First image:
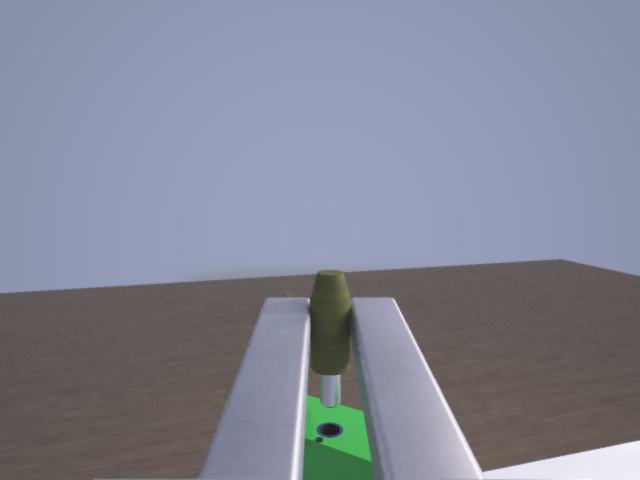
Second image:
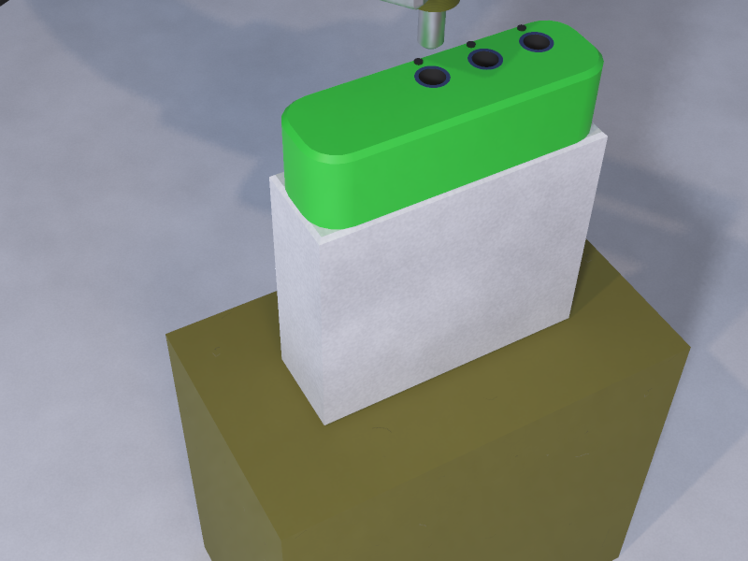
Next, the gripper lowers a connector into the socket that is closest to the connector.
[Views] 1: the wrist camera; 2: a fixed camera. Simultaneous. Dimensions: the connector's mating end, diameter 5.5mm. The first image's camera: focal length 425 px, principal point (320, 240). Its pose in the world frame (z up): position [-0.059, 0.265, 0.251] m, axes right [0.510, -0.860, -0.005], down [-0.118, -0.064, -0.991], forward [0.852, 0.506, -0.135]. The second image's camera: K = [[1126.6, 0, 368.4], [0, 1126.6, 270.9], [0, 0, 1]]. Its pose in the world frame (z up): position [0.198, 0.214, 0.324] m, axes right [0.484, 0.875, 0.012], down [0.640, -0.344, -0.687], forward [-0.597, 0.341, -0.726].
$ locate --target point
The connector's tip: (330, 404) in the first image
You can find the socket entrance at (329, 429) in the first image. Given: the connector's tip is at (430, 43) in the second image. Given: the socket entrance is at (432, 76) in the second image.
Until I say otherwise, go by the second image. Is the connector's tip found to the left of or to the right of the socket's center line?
Left
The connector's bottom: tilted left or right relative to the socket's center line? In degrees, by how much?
0°
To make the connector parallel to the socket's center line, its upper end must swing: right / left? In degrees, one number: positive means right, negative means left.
0
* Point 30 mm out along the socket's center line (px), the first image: (329, 327)
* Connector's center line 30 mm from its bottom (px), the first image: (330, 299)
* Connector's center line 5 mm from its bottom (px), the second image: (431, 22)
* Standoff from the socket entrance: 0.008 m
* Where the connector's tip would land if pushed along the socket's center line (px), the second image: (428, 75)
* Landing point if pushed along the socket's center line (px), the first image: (330, 431)
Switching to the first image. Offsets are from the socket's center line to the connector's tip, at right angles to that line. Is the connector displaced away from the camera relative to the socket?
No
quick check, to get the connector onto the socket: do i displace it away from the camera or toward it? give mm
away from the camera, 1 mm
